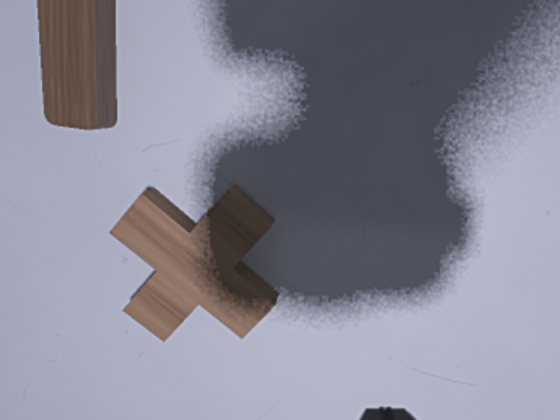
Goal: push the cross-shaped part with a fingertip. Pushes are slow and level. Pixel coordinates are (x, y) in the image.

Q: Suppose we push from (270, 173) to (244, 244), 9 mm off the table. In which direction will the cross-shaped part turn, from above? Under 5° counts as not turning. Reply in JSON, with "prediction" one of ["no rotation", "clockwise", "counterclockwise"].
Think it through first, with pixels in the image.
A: In the image, it goes mostly down.
The center of mass is at (199, 264).
The push's line passes right of the center of mass.
Pushing down, right of the center of mass, turns it clockwise.
Answer: {"prediction": "clockwise"}
